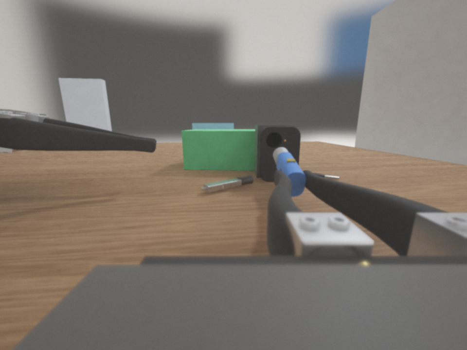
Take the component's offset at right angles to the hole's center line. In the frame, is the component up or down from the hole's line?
It's down from the line in the frame.
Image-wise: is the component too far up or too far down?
Too far down
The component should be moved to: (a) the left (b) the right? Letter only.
a
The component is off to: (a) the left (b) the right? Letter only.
b
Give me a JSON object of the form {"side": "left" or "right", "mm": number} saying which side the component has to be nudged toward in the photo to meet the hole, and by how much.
{"side": "left", "mm": 3.2}
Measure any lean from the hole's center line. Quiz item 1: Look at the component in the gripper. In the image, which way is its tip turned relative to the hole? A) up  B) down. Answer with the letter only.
A
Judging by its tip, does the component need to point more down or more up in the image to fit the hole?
down
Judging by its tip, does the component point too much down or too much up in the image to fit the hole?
up
